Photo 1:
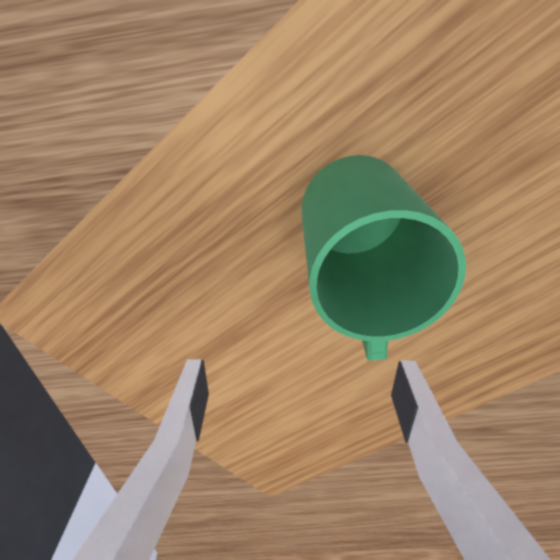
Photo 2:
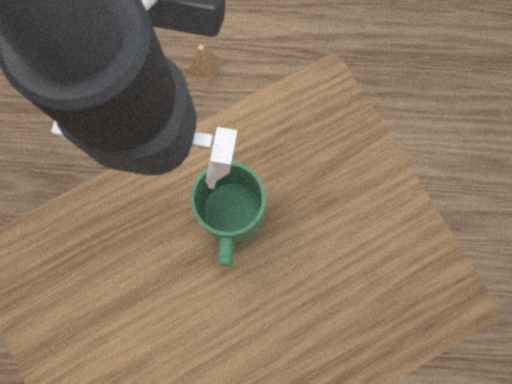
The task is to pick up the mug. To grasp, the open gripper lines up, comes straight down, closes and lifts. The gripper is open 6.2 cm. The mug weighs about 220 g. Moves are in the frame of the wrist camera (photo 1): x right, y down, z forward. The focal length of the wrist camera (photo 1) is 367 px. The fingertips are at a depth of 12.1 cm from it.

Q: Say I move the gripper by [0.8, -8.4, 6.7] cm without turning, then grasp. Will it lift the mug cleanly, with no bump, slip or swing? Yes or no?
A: No
